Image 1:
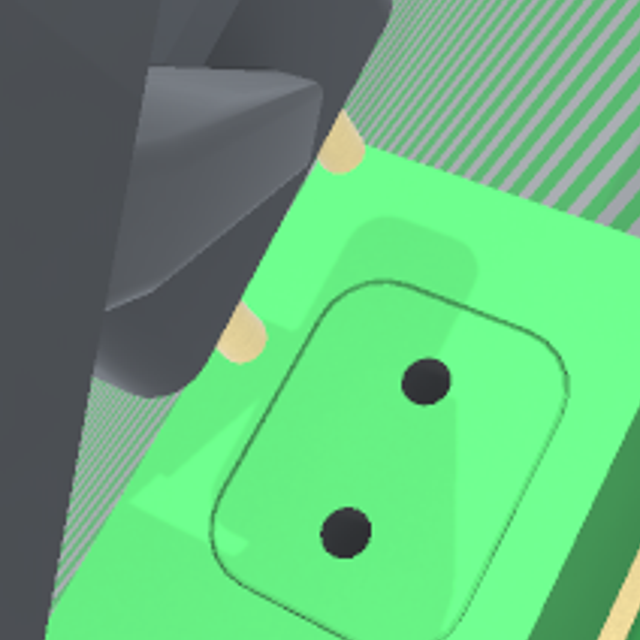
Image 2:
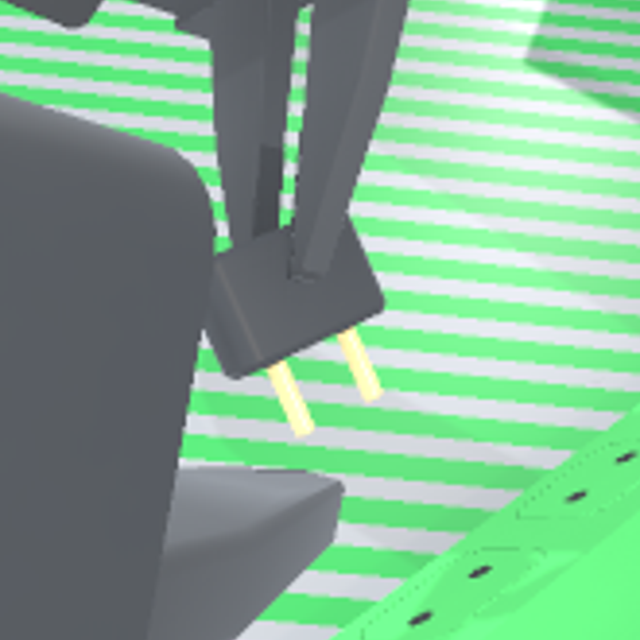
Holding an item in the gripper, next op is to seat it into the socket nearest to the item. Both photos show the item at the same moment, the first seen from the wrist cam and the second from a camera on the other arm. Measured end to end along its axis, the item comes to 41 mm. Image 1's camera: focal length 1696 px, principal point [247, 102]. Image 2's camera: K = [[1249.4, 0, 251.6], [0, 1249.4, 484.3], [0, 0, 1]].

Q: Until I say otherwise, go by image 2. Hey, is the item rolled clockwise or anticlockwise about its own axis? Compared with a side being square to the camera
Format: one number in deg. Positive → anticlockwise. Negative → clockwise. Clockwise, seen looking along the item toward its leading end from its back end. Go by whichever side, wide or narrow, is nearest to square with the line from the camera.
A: +32
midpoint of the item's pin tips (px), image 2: [341, 415]
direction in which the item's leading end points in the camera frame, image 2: [0.41, 0.91, 0.11]
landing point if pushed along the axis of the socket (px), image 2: [434, 601]
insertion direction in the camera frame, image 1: [0.32, 0.53, 0.78]
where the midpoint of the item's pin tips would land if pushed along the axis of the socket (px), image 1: [419, 442]
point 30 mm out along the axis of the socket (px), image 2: [390, 474]
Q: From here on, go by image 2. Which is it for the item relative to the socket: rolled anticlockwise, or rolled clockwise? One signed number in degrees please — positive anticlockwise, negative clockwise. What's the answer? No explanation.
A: 0
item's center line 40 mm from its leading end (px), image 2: [263, 239]
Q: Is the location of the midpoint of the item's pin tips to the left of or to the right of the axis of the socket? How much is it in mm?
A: left, 3.8 mm
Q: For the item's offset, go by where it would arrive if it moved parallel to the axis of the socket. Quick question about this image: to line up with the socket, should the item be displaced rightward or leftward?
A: It should be displaced rightward.
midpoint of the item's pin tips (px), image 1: [294, 245]
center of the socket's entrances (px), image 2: [450, 594]
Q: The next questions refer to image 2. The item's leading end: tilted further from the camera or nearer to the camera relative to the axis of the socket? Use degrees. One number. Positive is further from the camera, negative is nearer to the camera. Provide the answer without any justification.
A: -5
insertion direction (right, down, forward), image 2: [0.46, 0.87, 0.19]
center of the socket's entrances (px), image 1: [386, 455]
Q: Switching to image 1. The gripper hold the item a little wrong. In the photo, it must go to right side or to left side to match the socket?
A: Left side
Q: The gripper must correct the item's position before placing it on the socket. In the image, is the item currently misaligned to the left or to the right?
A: To the right
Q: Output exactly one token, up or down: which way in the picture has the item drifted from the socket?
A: up
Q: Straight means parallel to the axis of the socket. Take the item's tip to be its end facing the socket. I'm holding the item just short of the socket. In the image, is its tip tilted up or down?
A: Up
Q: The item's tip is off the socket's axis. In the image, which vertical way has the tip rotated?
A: Up
